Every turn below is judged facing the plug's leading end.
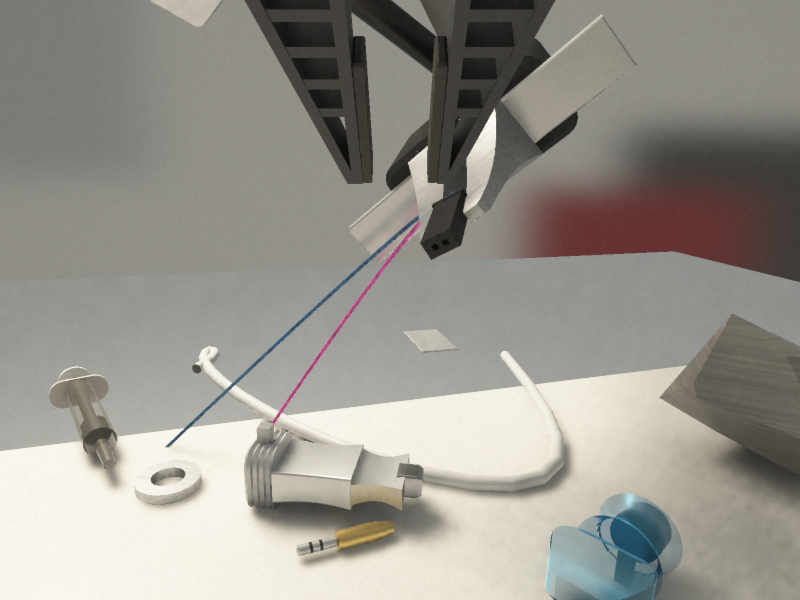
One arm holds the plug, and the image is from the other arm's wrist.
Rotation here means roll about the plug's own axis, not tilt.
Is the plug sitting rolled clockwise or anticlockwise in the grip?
clockwise
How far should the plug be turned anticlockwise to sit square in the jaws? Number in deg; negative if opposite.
+10
